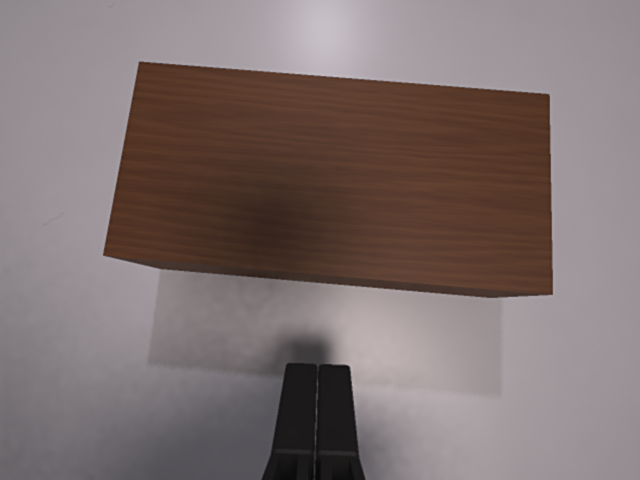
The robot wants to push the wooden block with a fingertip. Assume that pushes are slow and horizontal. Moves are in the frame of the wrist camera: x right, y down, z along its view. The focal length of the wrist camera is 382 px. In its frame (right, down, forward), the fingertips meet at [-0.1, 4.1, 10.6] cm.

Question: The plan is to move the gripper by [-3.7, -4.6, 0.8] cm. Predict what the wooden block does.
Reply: It slides, and turns clockwise by about 15° (seen from above).

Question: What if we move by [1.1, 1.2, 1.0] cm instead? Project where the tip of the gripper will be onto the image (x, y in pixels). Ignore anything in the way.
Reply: [353, 413]

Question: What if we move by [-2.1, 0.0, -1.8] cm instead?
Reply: [225, 418]

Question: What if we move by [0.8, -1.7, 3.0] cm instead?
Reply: [341, 307]

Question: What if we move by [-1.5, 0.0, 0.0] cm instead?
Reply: [263, 387]

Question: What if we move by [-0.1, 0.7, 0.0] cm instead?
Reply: [312, 410]

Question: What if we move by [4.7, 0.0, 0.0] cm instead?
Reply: [484, 387]
